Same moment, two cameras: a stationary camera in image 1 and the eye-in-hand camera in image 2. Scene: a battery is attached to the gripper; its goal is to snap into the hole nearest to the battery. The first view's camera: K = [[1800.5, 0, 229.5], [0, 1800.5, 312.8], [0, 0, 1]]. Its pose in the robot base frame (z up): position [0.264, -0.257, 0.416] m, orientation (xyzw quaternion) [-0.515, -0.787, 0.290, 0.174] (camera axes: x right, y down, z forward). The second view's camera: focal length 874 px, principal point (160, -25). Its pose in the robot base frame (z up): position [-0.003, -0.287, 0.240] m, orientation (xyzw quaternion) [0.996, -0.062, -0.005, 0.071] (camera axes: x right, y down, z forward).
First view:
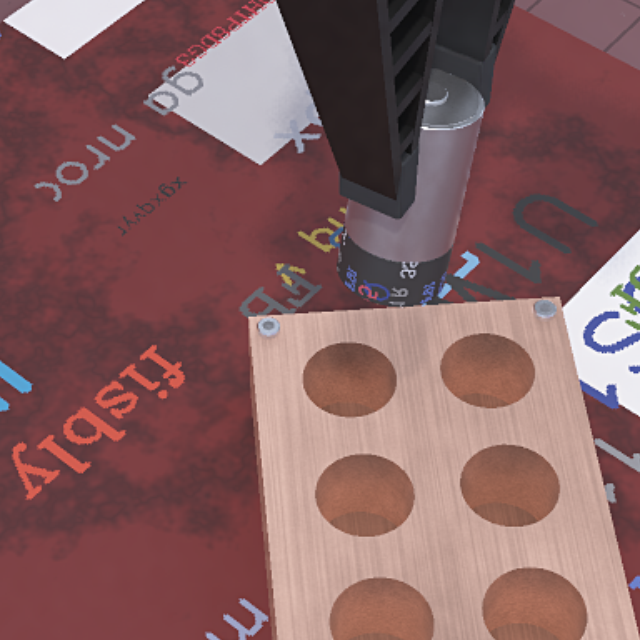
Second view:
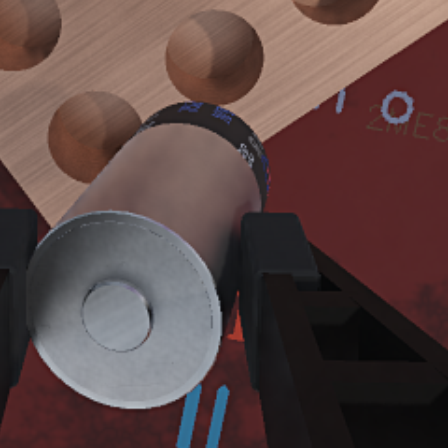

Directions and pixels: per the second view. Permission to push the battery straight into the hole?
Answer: No. Tilt the battery's rear end 14° right, pivoting on its leading end. Move the battery 8 mm right and 1 mm toward the top of the picture. Then slide it straight in.
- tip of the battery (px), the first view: (390, 273)
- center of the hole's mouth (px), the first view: (364, 494)
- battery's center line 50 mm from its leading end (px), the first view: (426, 95)
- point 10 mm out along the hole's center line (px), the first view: (366, 473)
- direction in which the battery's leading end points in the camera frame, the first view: [-0.10, 0.77, 0.63]
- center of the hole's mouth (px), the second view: (214, 58)
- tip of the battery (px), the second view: (197, 171)
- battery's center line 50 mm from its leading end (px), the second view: (118, 312)
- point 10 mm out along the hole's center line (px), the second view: (216, 67)
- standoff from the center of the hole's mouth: 83 mm
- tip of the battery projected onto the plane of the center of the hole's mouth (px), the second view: (185, 60)
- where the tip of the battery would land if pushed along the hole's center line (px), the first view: (377, 472)
